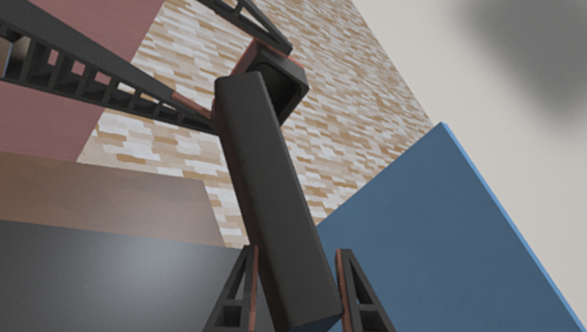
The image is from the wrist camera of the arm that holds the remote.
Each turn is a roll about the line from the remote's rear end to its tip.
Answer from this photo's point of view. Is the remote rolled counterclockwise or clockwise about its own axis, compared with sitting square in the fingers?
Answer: Clockwise

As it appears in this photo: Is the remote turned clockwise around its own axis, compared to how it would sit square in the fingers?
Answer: Yes

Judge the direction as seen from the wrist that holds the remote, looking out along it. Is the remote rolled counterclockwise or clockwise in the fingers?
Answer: Clockwise

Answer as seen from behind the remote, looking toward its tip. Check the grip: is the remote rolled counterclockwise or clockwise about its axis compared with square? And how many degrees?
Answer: 4° clockwise
